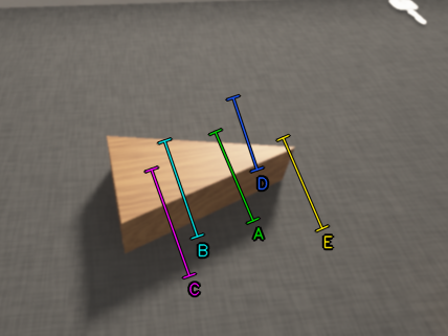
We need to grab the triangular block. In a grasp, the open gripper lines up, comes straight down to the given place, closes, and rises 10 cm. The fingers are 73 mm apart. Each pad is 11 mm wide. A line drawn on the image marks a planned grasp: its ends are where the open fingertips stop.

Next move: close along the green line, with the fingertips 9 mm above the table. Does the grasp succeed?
Yes.
